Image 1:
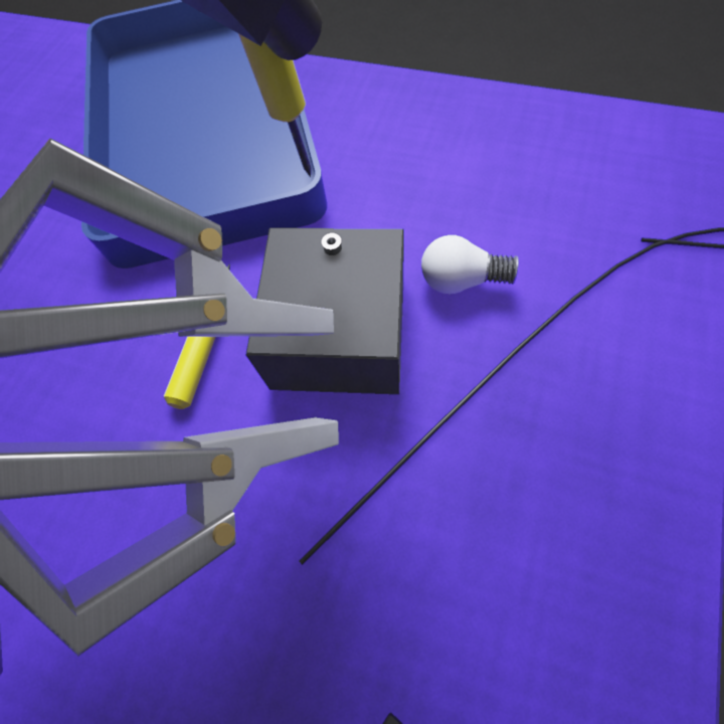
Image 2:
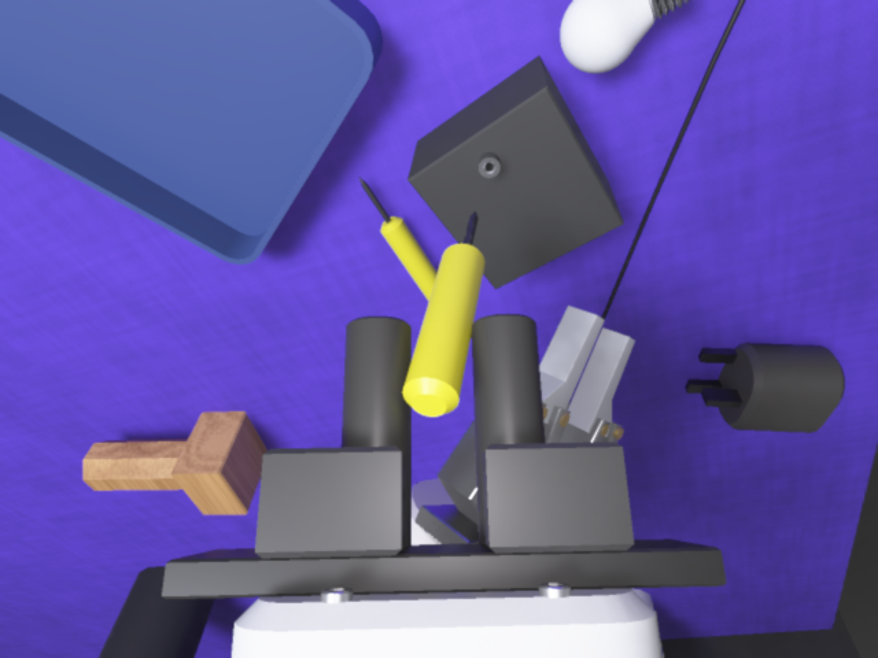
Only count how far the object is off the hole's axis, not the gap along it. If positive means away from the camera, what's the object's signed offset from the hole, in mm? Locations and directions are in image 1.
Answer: +3.1 mm
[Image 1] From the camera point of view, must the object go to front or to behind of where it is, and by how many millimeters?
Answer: To front, 3.1 mm
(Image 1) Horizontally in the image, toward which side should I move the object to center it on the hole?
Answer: The right.
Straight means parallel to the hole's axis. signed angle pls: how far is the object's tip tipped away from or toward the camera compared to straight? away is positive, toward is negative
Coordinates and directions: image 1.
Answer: -4°
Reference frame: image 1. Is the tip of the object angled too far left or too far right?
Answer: Too far right
